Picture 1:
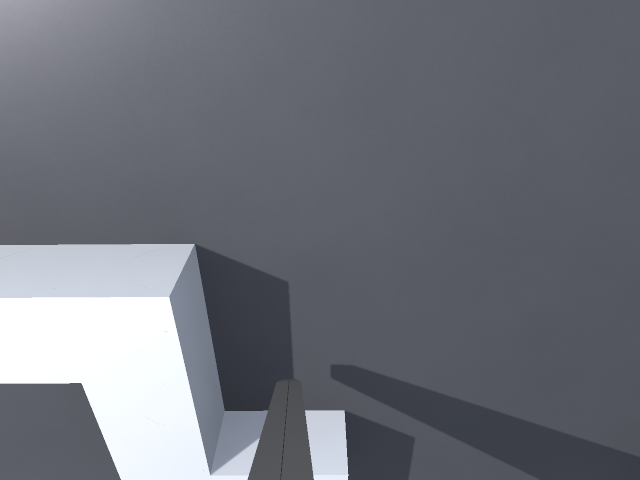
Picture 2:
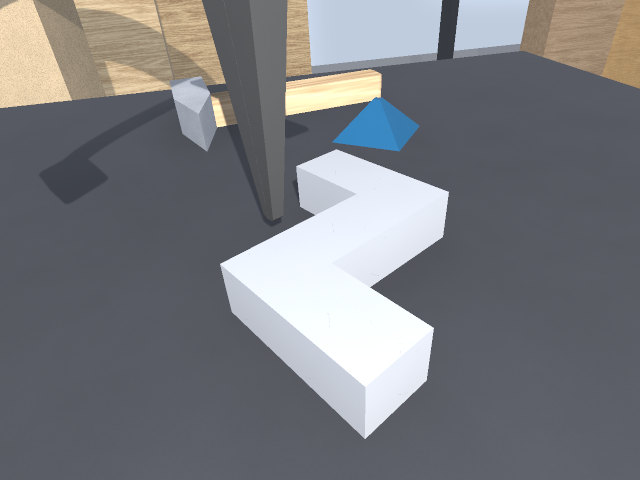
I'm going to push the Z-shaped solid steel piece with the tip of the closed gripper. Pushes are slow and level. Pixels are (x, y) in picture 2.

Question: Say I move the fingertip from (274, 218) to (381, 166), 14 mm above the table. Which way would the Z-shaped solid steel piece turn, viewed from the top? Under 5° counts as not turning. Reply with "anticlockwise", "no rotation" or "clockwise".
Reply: clockwise
